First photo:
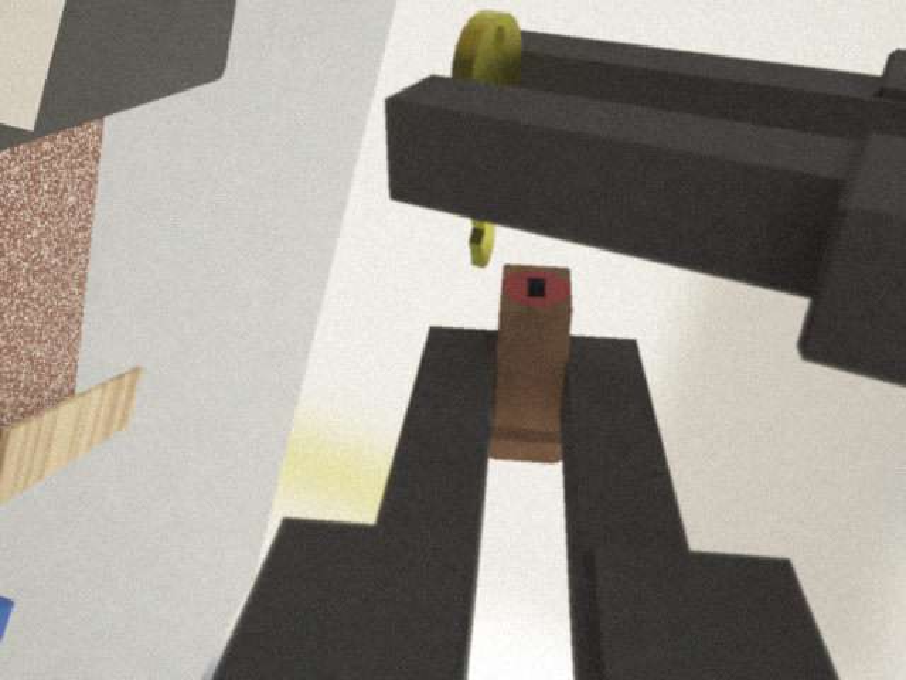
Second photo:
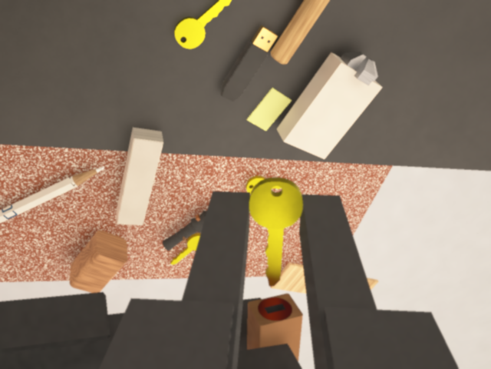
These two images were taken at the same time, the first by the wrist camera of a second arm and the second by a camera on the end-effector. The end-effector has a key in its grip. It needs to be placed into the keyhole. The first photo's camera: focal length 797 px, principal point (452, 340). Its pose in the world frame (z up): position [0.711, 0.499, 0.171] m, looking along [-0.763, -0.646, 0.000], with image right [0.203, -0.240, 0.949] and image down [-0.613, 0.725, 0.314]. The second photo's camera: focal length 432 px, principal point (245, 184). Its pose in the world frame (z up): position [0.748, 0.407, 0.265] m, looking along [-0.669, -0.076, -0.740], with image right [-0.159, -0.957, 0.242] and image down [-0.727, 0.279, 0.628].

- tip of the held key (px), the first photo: (479, 265)
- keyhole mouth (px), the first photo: (536, 287)
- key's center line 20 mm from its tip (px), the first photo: (484, 159)
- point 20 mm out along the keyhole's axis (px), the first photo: (545, 182)
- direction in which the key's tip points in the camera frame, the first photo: [-0.02, 0.83, 0.56]
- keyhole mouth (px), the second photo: (275, 308)
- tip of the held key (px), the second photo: (271, 284)
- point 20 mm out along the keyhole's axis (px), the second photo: (277, 261)
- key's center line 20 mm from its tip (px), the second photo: (273, 238)
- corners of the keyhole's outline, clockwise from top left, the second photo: (264, 307), (282, 303), (285, 309), (267, 313)
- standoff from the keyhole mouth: 2 mm
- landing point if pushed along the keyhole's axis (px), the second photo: (271, 289)
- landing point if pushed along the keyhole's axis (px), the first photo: (479, 276)
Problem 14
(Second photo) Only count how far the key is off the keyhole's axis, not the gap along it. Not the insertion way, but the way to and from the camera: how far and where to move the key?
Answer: 11 mm closer to the camera
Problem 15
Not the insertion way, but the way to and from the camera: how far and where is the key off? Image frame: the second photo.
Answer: 11 mm too far from the camera
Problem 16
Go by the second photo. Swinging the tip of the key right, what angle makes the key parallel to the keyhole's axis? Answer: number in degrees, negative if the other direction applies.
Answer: 0
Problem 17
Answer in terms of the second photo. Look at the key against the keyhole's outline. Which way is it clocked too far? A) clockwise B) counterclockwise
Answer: A
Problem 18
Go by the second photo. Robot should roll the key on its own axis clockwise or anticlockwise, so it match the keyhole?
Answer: anticlockwise
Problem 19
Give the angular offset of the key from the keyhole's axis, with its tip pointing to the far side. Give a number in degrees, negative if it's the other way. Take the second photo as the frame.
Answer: 0
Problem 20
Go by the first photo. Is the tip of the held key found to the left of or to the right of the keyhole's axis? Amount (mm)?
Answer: 10 mm left
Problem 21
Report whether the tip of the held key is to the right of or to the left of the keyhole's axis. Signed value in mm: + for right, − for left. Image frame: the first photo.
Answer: -10
